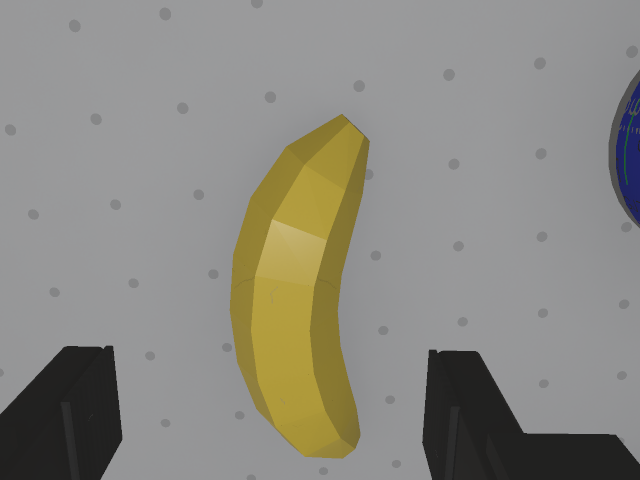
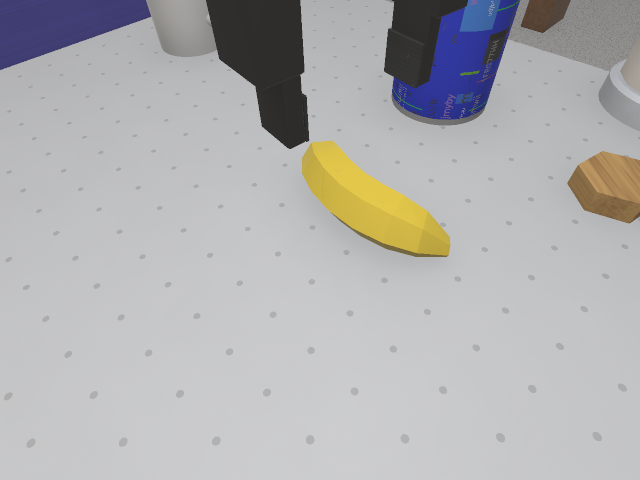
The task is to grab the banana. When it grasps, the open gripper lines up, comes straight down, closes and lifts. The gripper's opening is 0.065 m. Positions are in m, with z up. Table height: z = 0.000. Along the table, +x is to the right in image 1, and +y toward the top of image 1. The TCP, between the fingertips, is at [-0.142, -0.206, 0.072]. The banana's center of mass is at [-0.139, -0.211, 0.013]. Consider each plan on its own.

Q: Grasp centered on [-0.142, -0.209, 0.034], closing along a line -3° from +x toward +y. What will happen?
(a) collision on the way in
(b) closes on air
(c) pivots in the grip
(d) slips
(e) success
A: b

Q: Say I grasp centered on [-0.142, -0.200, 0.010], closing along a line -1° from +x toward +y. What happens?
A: It's held firmly, and lifts cleanly.

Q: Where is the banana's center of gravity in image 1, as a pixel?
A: [299, 309]

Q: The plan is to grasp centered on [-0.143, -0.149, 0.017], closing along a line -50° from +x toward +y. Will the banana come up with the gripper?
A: No.

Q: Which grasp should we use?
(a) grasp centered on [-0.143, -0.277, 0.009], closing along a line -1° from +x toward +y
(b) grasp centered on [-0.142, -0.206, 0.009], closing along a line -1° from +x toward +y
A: (b)
